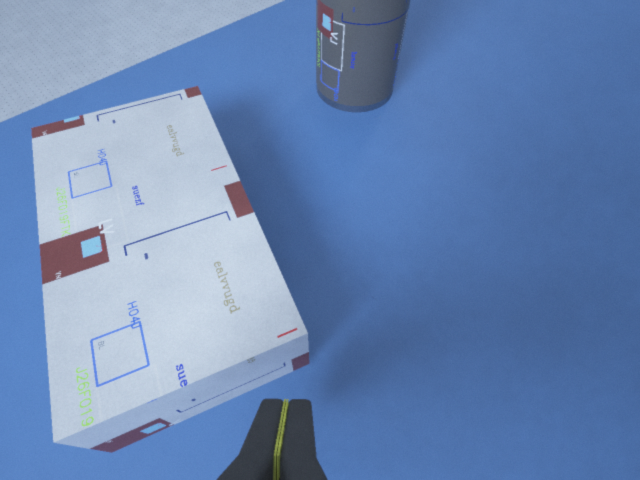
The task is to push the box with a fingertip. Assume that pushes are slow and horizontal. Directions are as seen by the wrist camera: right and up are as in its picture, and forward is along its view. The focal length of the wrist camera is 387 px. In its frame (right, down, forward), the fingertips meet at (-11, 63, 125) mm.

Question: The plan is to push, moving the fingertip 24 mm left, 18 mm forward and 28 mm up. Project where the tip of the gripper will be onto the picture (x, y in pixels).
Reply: (225, 334)

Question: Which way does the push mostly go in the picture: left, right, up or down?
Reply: up

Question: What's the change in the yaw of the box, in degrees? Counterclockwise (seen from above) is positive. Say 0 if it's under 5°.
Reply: 0

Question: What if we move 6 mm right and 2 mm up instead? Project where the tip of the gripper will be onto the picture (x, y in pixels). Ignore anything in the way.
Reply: (305, 427)

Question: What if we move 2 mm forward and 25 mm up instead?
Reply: (286, 353)
